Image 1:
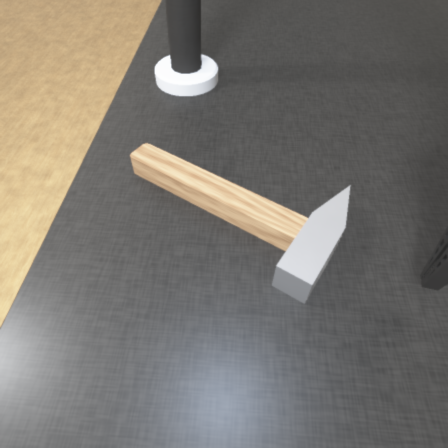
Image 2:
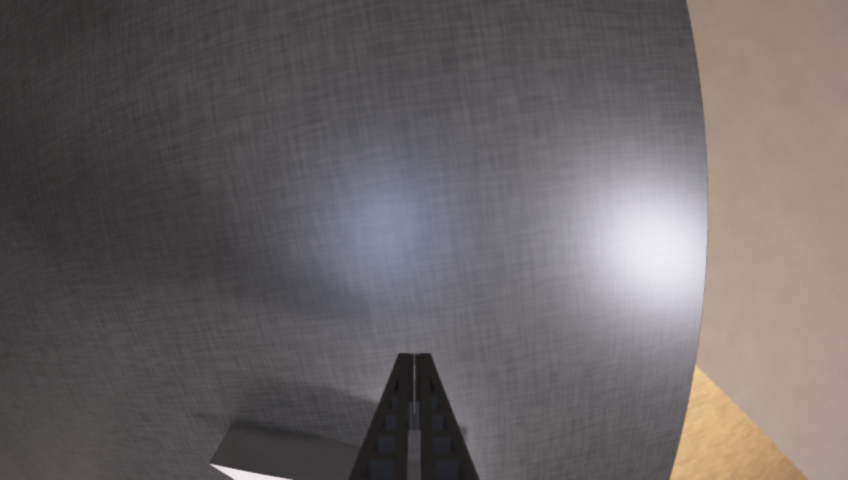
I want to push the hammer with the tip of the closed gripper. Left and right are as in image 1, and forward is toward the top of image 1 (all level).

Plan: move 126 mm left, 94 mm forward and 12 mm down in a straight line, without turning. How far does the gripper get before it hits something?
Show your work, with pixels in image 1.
Path of the gripper's tip: (428, 282) to (255, 202)
Height above the table: 30 mm to 18 mm
After 66 mm, a finger hits the hammer at (341, 233).
Answer: About 66 mm
